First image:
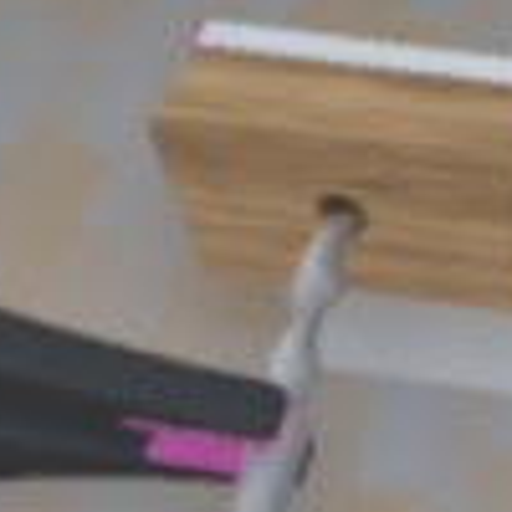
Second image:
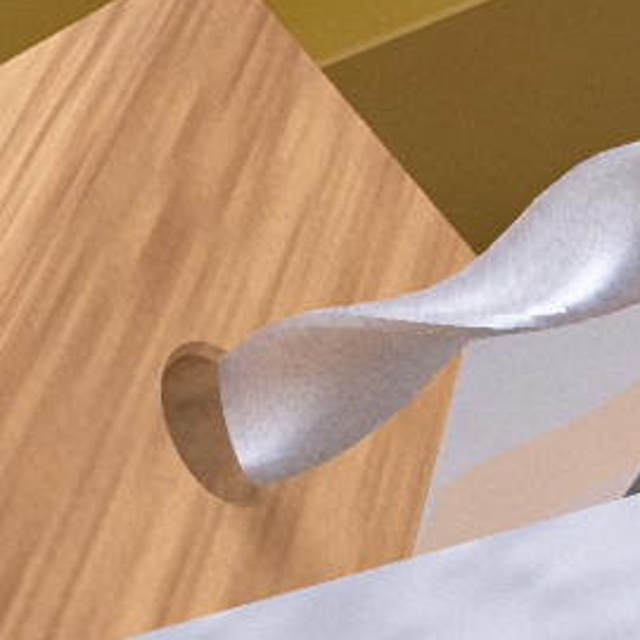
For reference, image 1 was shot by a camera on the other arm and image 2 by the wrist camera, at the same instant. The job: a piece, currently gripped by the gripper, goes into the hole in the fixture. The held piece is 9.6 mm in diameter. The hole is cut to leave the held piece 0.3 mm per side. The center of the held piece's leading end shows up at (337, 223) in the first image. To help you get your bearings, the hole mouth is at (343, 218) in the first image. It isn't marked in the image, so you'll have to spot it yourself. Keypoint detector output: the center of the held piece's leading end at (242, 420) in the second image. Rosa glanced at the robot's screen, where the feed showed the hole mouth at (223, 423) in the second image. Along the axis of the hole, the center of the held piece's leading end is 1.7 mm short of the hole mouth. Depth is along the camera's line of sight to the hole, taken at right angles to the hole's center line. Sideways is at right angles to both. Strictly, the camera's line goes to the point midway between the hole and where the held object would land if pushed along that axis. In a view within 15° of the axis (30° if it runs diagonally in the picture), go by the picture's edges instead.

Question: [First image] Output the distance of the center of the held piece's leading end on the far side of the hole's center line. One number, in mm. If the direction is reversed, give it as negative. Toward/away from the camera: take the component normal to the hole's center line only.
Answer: 0.4
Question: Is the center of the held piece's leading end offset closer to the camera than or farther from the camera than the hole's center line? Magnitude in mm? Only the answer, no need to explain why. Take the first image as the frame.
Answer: farther, 0.4 mm
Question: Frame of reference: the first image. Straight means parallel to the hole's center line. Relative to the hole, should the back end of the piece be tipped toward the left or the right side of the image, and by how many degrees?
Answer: Toward the left side, 8 degrees
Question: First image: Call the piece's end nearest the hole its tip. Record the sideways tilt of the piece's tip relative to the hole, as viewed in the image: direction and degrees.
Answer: Left, 8°
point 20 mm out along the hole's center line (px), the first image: (309, 283)
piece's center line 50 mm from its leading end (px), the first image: (285, 413)
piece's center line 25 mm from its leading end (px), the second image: (581, 247)
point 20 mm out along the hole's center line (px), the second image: (476, 294)
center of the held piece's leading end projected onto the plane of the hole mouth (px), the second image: (221, 431)
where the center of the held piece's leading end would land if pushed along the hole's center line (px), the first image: (339, 218)
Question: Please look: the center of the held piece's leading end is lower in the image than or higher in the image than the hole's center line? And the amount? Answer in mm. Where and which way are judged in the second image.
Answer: lower, 0.4 mm
